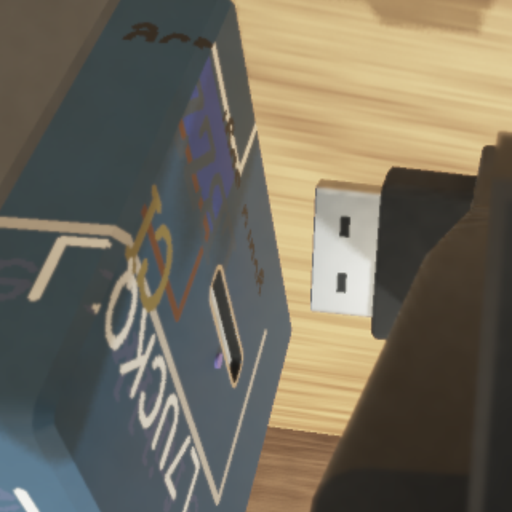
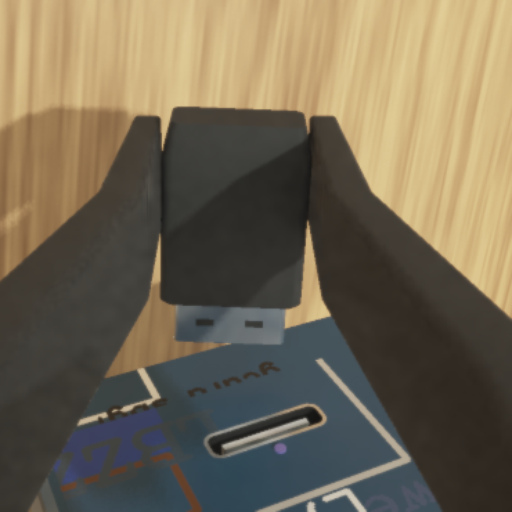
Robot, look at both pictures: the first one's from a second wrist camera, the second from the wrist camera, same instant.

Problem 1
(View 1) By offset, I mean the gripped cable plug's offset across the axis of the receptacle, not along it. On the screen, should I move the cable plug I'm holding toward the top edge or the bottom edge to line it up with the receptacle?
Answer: bottom

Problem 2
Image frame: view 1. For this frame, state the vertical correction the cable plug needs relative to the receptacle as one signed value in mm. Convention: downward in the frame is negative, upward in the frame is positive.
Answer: -12.5 mm

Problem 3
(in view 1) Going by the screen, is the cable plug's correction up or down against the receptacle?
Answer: The correction is down on the screen.

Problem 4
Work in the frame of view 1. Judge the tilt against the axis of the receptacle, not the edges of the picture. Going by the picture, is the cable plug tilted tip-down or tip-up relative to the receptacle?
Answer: tip-up

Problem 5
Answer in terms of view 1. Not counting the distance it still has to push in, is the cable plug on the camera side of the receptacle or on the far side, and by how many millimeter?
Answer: On the far side, 10.0 mm.

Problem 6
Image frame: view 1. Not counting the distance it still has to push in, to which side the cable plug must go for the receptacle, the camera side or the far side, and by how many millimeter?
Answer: To the camera side, 10.0 mm.

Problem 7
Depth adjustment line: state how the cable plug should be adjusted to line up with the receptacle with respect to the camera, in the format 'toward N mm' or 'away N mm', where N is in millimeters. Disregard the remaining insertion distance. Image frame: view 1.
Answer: toward 10.0 mm

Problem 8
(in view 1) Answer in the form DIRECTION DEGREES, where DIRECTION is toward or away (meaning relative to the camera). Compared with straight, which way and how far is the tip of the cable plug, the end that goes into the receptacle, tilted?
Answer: toward 2

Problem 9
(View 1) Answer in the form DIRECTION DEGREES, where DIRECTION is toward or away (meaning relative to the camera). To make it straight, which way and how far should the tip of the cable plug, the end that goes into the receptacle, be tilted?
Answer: away 2

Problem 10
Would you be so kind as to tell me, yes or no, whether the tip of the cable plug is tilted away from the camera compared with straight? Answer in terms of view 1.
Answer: No
